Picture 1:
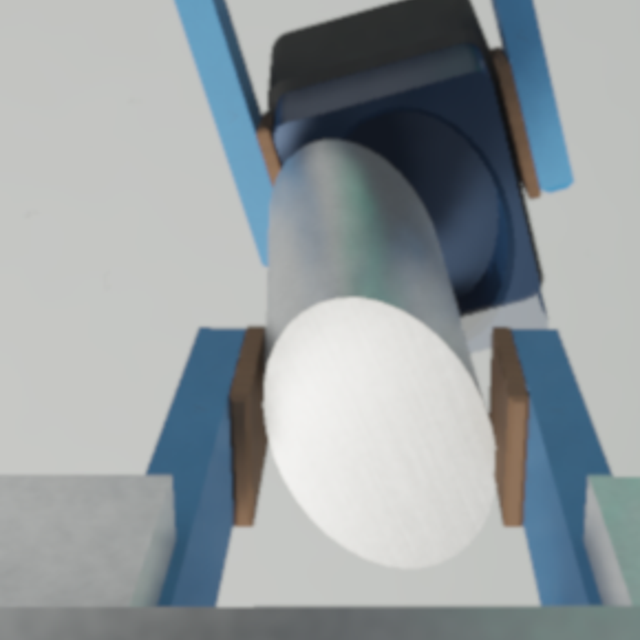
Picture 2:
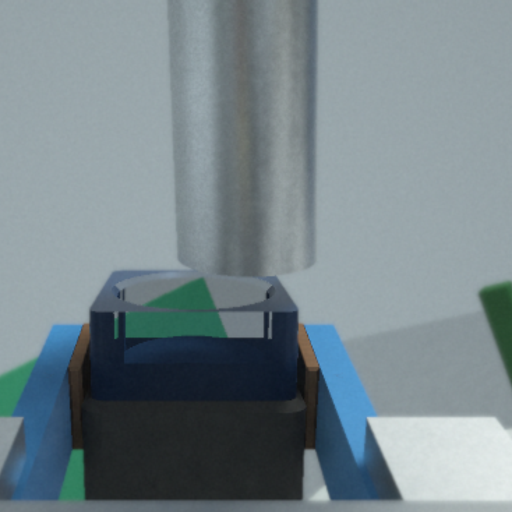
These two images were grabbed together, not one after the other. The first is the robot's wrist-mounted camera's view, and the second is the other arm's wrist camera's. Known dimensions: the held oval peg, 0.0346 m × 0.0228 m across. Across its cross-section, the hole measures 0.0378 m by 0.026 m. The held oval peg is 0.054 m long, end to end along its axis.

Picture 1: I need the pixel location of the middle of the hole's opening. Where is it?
(418, 235)
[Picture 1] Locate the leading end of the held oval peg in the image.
(357, 253)
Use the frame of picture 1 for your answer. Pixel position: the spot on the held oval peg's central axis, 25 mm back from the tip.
(367, 326)
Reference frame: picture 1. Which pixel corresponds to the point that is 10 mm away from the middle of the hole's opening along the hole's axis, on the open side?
(423, 264)
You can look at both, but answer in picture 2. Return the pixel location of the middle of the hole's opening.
(193, 287)
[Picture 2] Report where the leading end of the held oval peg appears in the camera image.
(245, 256)
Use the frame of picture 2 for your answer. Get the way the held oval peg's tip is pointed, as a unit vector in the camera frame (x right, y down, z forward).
[0.04, 0.96, 0.27]
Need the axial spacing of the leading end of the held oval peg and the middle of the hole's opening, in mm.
5.7
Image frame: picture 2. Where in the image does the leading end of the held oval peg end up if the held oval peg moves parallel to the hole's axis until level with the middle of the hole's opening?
(245, 290)
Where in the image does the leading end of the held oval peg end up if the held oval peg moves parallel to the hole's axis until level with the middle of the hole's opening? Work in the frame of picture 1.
(356, 236)
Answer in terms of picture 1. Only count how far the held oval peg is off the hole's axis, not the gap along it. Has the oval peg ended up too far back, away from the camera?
No
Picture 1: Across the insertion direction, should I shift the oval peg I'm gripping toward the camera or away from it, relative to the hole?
I should shift it away from the camera.
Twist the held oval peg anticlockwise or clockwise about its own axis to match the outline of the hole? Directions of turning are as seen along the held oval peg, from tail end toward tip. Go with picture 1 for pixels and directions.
Clockwise
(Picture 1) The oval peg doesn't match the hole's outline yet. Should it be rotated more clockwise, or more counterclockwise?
It should be rotated more clockwise.
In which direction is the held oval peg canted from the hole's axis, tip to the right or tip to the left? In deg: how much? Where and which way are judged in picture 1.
2° left
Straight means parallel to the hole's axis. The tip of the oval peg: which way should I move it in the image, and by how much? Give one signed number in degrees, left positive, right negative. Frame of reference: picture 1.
-2°
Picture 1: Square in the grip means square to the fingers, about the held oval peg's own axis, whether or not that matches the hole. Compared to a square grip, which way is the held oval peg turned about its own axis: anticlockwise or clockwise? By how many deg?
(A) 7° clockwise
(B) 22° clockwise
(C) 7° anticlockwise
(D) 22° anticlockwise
D
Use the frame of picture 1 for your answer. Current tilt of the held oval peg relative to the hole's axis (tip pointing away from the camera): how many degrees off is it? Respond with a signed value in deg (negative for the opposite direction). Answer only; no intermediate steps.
3
